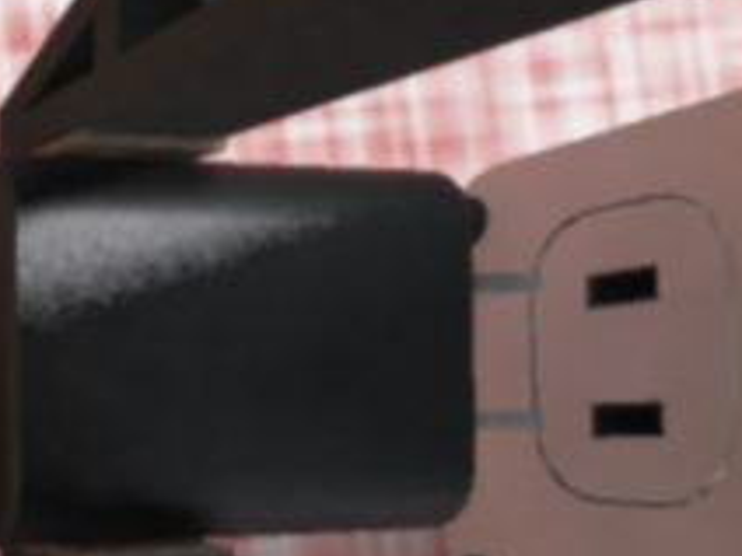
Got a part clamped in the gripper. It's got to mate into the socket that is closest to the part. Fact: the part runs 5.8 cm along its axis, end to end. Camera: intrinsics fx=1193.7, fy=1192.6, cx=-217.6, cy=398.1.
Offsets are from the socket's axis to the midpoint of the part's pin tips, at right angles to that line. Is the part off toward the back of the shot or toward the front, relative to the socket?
Toward the back
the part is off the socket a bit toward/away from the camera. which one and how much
away, 0.6 mm
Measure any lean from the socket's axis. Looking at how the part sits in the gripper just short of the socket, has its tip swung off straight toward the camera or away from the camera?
Its tip has swung 5° away from the camera.
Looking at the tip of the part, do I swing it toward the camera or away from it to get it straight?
Toward
